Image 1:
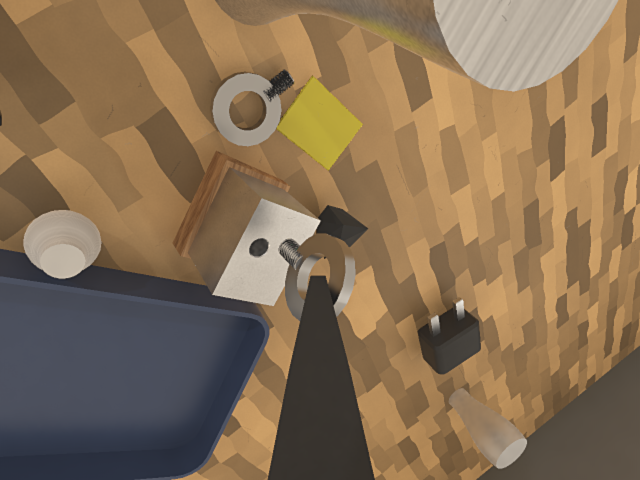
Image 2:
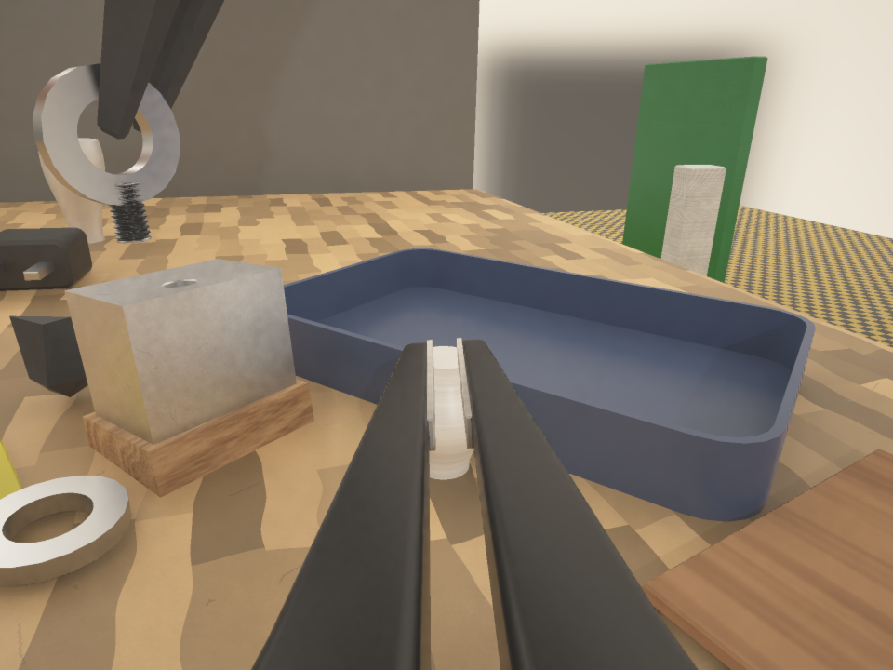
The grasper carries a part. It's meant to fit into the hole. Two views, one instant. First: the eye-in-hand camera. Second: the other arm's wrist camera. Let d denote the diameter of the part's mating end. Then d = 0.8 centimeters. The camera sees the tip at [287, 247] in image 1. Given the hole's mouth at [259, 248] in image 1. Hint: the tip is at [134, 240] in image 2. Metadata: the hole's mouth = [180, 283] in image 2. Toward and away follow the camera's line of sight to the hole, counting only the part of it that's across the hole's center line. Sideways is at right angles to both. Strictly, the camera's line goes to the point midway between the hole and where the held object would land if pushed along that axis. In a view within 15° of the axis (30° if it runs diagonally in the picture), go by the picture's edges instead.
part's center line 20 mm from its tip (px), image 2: [115, 155]
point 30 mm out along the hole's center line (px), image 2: [157, 161]
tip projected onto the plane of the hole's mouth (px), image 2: [144, 288]
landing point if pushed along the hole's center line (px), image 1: [274, 233]
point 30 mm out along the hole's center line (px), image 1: [293, 288]
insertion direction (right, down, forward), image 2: [0.05, 0.95, 0.32]
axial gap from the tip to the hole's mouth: 12.1 mm
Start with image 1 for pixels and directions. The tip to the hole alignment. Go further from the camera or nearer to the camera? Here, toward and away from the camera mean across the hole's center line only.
further
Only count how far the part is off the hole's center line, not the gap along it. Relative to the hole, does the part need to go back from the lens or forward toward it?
Back from the lens, 0.8 mm.
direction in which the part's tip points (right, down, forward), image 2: [0.04, 0.93, 0.36]
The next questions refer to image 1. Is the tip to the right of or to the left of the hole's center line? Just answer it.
right
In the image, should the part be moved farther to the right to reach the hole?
No
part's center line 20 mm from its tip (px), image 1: [312, 272]
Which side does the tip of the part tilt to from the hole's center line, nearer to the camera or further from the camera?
further
